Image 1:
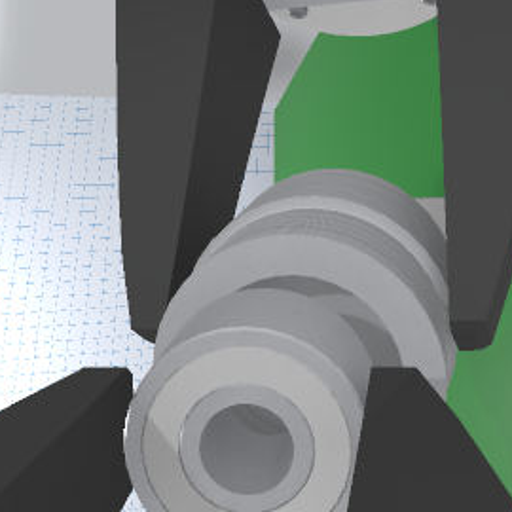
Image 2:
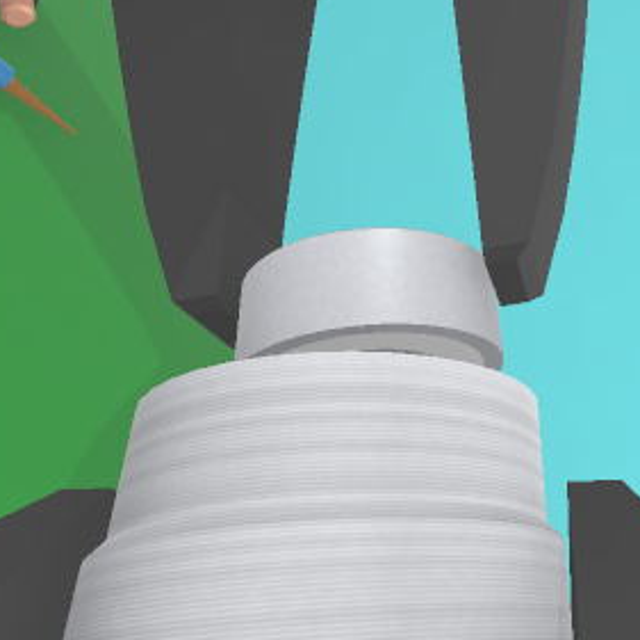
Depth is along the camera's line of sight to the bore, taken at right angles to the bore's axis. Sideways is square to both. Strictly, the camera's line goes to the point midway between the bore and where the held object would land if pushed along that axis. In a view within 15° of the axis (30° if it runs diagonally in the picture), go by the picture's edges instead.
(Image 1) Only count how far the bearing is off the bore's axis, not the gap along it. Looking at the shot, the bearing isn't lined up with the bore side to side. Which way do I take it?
Right

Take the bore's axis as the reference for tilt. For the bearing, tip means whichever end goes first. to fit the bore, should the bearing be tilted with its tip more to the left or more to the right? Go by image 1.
right

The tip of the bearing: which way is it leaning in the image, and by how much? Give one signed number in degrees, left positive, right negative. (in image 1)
3°

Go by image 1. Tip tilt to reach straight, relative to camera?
2° toward the camera.

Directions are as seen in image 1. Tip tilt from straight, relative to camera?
2° away from the camera.
